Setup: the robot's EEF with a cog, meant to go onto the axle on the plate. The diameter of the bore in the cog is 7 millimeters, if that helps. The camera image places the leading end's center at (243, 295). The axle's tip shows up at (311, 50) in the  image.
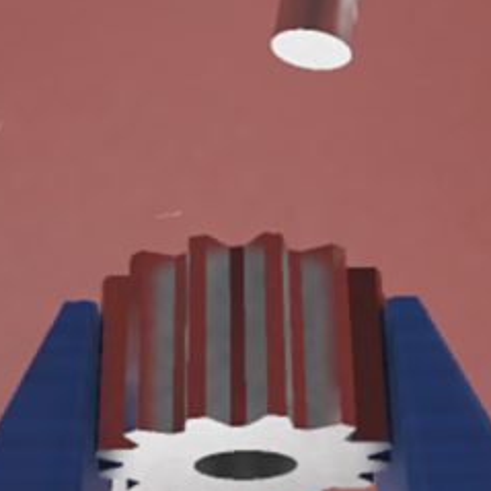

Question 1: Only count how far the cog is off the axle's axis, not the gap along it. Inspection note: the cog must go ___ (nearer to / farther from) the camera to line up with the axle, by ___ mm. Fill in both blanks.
Nearer to, 0.6 mm
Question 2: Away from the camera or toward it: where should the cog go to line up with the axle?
Toward it
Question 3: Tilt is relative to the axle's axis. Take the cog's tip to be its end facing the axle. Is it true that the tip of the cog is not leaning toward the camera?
Yes
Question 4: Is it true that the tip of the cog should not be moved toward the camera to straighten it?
No
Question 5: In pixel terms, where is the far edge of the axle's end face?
(307, 67)
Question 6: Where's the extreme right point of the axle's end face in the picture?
(350, 57)
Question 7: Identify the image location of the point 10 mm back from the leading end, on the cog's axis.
(245, 431)
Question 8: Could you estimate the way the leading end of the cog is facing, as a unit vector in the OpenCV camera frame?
[-0.01, -0.86, 0.51]
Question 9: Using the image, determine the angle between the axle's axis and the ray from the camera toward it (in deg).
63
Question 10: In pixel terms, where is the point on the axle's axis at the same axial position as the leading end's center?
(268, 297)
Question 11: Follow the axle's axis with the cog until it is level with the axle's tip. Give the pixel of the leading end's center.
(287, 49)
